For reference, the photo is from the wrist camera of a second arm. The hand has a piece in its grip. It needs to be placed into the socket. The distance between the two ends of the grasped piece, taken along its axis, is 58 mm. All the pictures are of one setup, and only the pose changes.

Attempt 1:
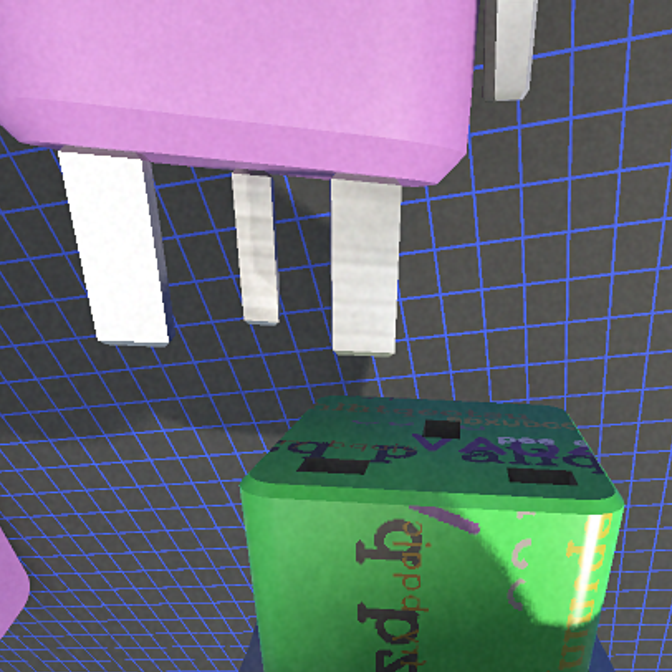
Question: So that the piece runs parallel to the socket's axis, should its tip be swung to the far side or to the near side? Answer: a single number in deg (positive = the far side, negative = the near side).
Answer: -2.8
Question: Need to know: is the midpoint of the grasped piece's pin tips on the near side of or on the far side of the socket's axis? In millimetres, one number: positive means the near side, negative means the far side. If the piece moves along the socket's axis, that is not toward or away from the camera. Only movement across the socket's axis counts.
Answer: -6.6
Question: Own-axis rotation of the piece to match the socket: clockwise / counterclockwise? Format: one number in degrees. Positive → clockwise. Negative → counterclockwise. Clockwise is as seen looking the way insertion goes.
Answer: +13.0
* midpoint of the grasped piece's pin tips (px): (260, 330)

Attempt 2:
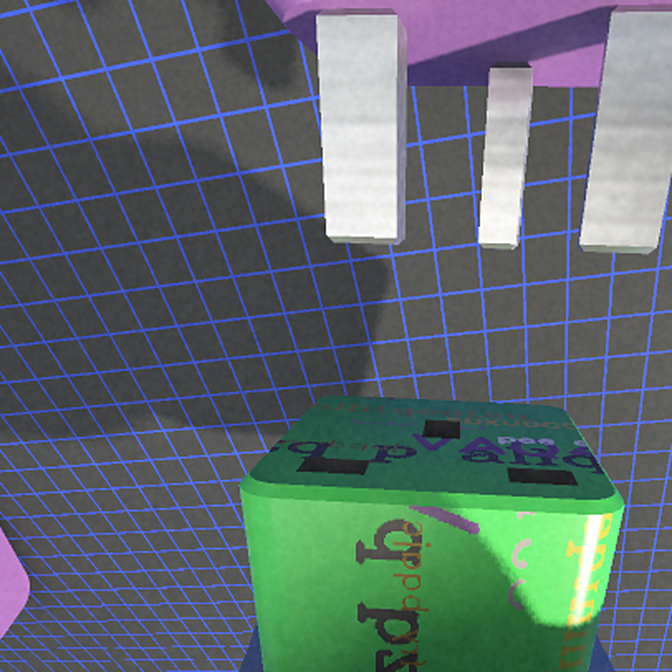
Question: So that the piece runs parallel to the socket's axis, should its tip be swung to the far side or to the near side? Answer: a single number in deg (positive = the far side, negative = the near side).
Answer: +0.1
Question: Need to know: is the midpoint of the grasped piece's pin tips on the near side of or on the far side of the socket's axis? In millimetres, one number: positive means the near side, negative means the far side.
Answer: -0.3
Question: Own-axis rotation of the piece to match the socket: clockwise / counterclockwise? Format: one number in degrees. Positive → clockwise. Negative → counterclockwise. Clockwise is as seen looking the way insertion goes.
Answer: -6.6
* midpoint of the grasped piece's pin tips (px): (494, 248)

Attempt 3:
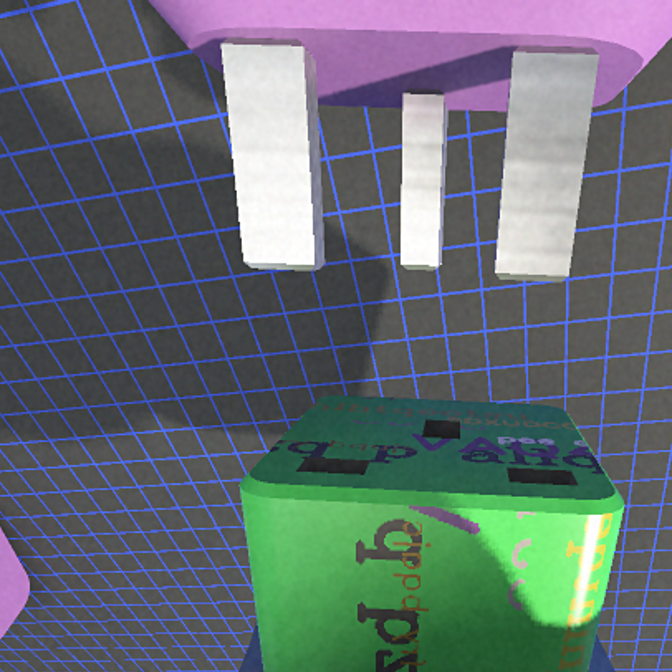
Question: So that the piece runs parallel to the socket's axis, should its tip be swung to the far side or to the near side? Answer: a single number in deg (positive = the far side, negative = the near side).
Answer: 0.0
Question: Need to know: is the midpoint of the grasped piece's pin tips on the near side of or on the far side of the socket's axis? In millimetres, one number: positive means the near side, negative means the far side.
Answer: +0.3
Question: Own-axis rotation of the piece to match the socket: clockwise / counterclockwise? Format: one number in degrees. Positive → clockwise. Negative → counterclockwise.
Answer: -1.4
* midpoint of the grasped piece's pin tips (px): (416, 271)

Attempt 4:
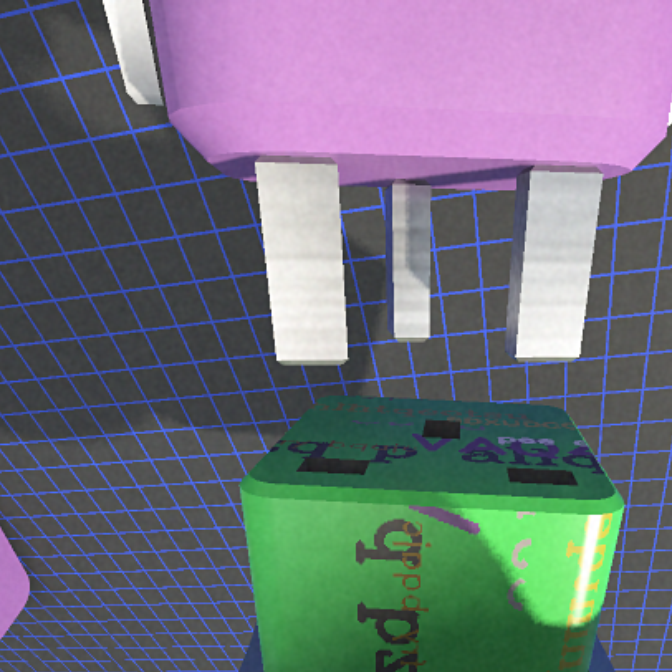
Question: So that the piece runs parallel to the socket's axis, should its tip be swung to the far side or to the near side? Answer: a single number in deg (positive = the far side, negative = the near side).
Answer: +0.2
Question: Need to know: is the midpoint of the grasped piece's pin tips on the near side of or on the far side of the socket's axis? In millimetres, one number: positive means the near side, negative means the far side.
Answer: +0.8
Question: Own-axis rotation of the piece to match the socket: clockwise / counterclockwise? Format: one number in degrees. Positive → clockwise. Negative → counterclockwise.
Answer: +11.8
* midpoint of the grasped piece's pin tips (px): (416, 346)

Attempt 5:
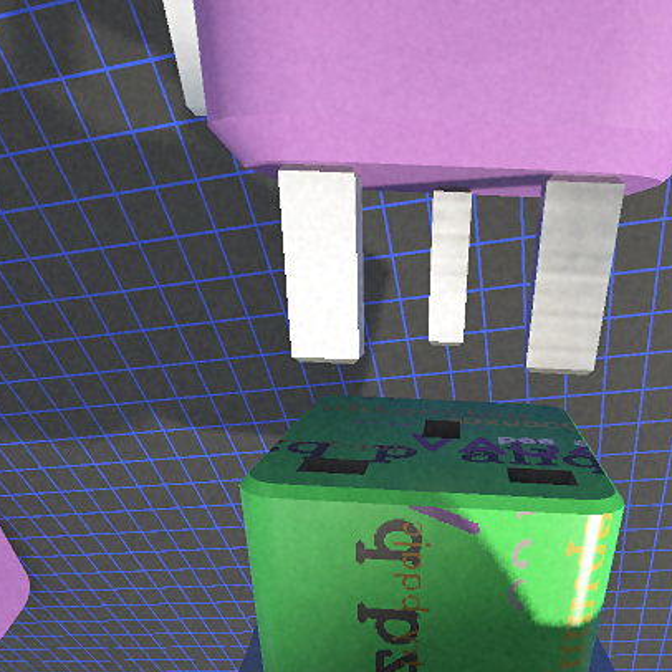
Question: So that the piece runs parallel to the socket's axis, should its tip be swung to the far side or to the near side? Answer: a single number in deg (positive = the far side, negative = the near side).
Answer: 0.0
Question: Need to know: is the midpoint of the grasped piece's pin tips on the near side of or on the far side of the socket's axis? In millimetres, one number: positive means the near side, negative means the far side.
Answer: 0.0
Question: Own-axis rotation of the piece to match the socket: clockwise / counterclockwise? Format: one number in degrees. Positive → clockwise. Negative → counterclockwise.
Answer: 0.0
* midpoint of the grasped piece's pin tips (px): (444, 350)

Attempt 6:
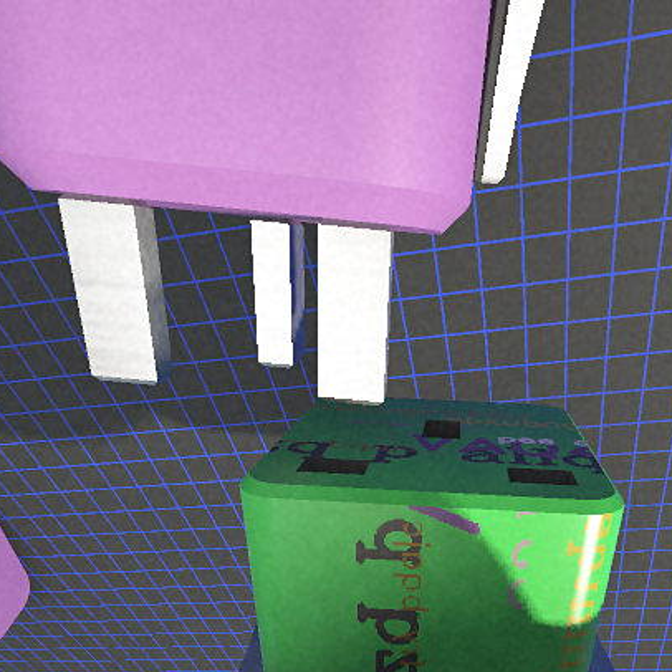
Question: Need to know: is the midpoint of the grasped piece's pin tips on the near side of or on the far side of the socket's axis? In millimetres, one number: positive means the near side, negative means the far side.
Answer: -3.5
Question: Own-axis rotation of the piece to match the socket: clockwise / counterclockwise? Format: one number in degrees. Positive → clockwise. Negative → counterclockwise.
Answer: +1.7
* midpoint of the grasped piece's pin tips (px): (268, 372)

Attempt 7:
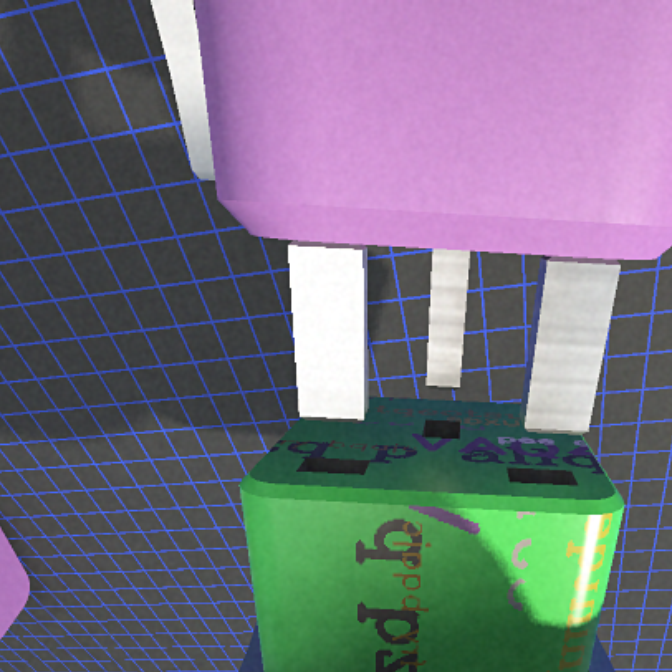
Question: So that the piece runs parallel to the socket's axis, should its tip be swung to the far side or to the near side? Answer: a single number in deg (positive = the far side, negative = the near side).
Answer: -2.3
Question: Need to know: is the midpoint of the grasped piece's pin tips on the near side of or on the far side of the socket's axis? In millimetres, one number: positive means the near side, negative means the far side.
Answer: +0.3
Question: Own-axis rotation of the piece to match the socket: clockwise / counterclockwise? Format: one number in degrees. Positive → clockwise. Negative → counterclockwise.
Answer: +2.2
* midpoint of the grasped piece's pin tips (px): (443, 398)

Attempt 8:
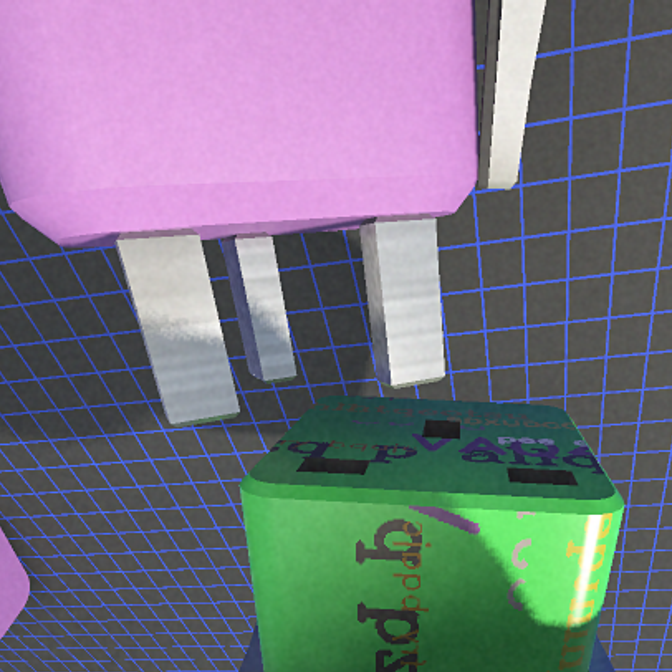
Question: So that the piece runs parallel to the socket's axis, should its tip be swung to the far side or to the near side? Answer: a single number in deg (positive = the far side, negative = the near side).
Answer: +0.9
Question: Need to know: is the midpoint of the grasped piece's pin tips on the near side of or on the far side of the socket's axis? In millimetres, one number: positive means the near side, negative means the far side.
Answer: -2.1
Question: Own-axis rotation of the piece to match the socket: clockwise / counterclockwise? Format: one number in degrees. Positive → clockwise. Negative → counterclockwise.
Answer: +29.8
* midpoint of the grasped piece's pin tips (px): (289, 386)
